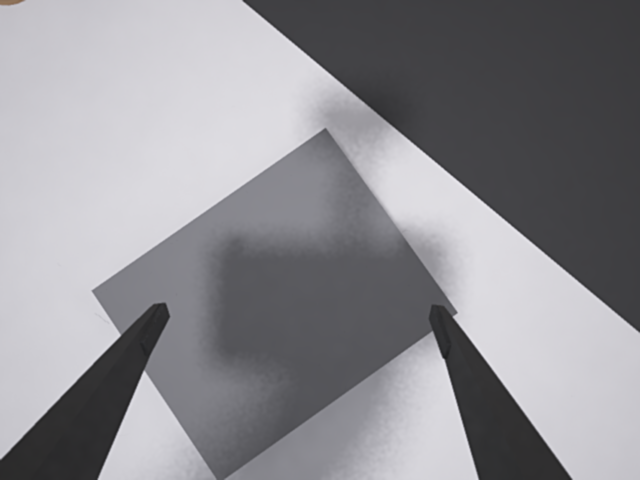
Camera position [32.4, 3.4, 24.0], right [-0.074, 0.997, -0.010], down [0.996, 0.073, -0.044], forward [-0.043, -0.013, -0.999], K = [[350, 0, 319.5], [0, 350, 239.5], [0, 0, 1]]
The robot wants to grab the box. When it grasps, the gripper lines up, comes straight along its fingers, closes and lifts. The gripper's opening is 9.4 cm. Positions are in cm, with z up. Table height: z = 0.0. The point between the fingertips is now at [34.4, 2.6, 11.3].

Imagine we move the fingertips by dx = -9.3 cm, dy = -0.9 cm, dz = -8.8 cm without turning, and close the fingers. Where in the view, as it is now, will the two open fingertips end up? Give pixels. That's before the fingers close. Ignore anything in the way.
[230, 137] and [380, 137]

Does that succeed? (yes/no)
no
